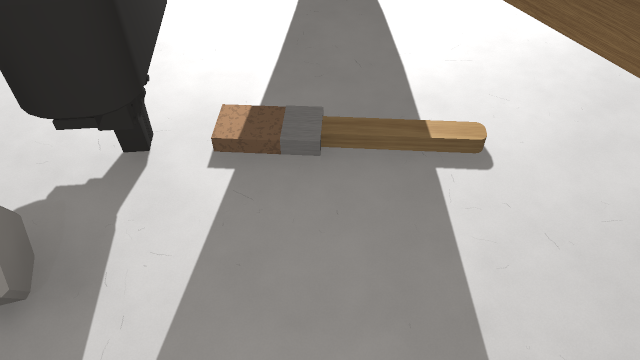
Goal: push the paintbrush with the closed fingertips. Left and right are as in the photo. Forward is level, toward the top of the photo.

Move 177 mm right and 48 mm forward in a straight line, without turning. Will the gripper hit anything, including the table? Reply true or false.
true
